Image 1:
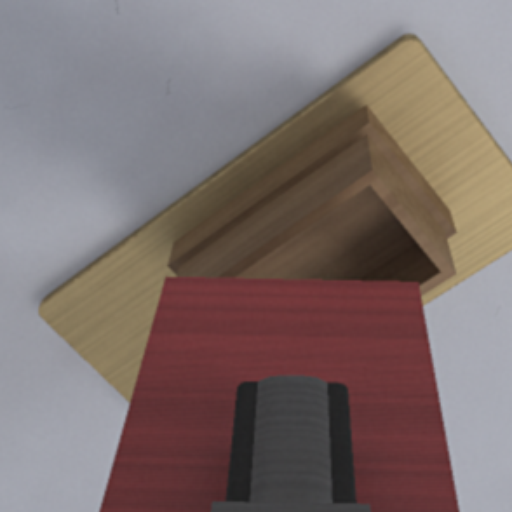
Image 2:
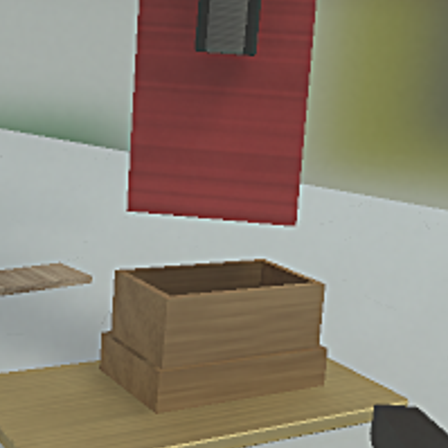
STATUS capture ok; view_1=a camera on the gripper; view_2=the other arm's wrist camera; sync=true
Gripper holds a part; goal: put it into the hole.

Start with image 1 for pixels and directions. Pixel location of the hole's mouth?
(310, 292)

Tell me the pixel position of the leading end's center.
(291, 330)

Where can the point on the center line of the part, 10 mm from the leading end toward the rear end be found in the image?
(289, 359)

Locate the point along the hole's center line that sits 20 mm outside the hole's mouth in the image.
(310, 343)

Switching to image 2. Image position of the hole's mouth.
(220, 276)

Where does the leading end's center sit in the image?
(213, 211)

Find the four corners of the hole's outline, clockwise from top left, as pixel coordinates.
(125, 271), (262, 260), (314, 282), (170, 296)

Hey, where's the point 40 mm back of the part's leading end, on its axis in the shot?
(223, 78)

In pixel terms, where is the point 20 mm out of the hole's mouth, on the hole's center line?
(226, 212)

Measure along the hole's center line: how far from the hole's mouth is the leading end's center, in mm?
19.4 mm

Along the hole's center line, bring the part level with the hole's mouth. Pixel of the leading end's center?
(208, 273)

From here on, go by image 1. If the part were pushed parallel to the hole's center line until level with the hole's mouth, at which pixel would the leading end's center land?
(292, 281)

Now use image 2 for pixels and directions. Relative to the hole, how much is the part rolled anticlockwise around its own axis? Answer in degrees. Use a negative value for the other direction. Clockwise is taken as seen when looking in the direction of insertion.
-39

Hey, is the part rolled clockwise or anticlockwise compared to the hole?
clockwise

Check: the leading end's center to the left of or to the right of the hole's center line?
left

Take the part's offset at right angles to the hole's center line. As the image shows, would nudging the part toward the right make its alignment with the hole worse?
No

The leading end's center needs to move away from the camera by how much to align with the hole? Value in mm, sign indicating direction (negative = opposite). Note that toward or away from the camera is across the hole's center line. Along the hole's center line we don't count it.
-2.9

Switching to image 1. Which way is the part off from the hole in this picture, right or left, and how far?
Left, 3.9 mm

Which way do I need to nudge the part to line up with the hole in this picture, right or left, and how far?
Right, 3.9 mm
